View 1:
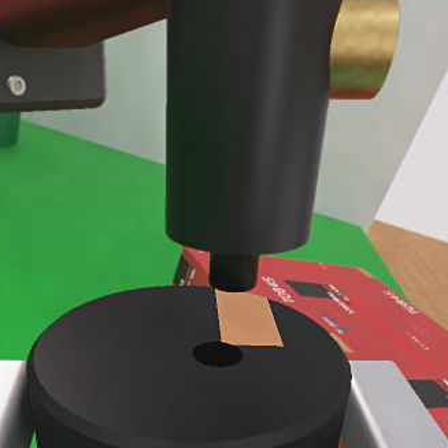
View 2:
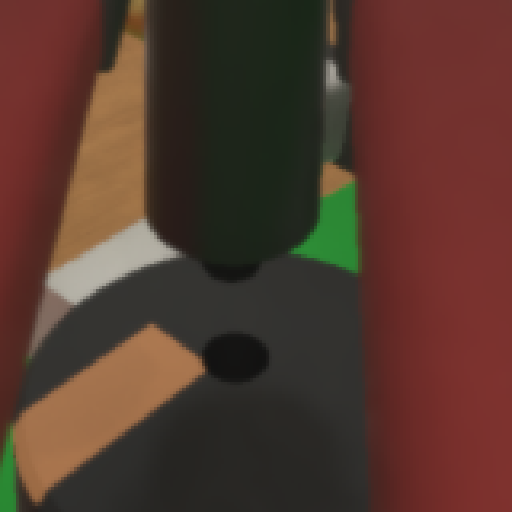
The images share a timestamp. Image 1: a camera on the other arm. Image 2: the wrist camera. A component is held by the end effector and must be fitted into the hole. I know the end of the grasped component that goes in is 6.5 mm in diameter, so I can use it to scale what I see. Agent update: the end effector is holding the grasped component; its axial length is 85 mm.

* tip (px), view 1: (232, 283)
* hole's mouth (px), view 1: (217, 353)
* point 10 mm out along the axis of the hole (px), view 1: (221, 291)
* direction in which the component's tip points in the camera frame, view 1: [-0.01, 0.88, 0.47]
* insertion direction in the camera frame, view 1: [-0.01, 0.88, 0.47]
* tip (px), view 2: (231, 262)
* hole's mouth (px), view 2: (235, 357)
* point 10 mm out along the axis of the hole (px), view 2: (236, 281)
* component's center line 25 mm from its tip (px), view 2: (235, 57)
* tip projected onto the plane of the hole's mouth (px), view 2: (229, 348)
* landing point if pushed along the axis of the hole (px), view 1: (226, 355)

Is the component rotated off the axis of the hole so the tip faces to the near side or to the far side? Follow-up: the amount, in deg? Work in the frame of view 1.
0°

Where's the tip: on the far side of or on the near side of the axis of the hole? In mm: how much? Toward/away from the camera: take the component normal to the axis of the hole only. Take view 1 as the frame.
near side, 0.4 mm
